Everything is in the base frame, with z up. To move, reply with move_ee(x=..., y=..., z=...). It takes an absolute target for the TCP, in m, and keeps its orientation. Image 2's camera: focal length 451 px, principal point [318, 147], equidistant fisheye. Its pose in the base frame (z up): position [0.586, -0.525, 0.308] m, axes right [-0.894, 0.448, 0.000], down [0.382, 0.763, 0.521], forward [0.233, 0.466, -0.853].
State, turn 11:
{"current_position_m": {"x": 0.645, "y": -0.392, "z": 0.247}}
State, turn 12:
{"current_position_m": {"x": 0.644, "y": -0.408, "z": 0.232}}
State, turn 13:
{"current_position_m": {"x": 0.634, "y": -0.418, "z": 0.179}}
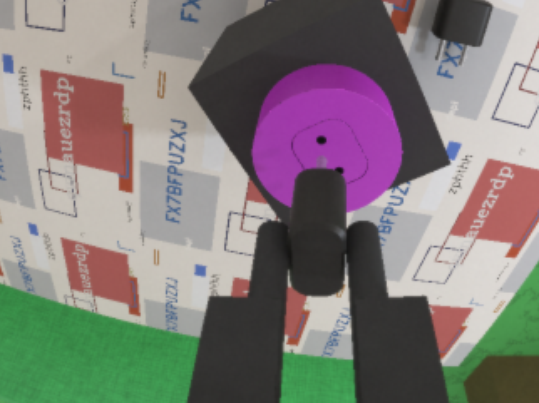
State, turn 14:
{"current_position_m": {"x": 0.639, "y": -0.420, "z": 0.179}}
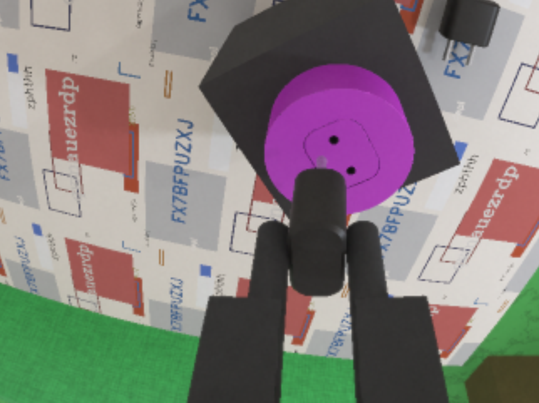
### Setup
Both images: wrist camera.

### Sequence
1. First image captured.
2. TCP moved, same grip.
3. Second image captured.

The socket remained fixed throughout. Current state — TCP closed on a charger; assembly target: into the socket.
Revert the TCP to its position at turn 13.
move_ee(x=0.634, y=-0.418, z=0.179)
